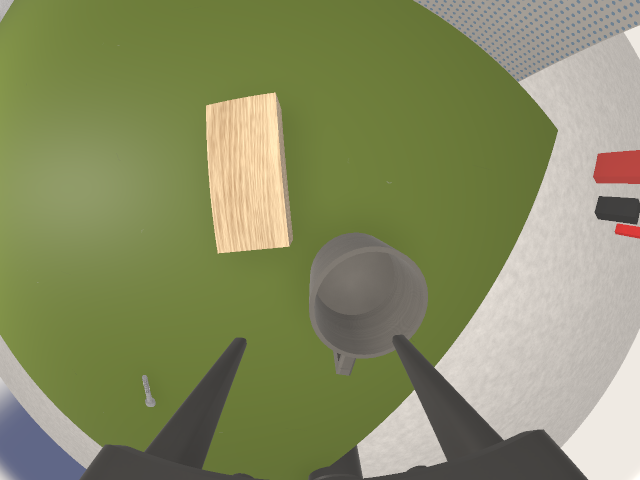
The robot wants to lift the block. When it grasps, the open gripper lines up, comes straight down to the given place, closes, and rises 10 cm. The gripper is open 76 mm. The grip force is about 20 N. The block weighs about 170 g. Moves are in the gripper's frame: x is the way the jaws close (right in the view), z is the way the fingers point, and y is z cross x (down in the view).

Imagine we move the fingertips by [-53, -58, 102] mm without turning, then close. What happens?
It's held firmly, and lifts cleanly.

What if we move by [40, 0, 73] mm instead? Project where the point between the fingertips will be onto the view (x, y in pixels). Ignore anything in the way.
[368, 292]

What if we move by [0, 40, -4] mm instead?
[320, 403]
